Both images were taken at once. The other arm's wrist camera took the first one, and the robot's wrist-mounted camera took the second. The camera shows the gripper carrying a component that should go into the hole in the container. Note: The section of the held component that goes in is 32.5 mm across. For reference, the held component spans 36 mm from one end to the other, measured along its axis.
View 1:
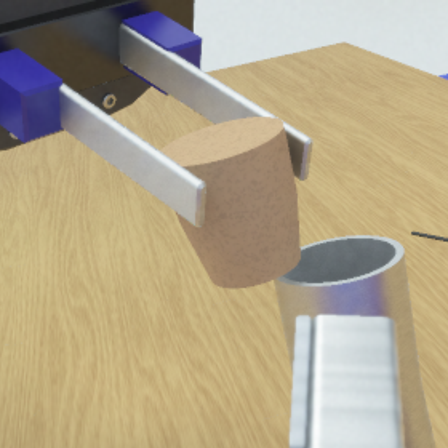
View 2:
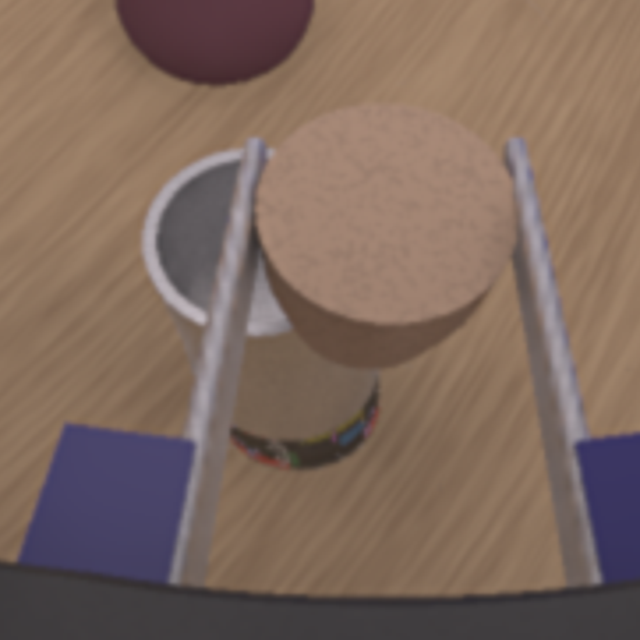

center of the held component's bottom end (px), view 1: [255, 266]
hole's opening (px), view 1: [337, 259]
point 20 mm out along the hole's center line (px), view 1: [325, 190]
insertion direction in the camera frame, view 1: [0.17, 0.88, 0.45]
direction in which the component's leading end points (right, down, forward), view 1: [0.23, 0.84, 0.50]
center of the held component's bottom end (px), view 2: [368, 298]
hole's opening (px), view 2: [253, 237]
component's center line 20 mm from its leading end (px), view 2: [378, 253]
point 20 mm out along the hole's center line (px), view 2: [241, 187]
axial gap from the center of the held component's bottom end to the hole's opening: 4 mm
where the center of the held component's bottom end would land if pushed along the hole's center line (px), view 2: [368, 306]
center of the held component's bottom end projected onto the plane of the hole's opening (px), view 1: [258, 278]

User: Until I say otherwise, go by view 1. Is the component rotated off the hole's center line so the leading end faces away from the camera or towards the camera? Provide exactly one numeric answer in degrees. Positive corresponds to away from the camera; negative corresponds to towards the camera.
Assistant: 3.0

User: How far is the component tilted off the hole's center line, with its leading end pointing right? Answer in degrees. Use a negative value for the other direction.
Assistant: 3.9

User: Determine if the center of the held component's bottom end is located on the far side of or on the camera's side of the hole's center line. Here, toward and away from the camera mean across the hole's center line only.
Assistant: camera's side

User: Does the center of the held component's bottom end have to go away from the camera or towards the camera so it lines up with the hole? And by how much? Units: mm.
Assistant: 3 mm away
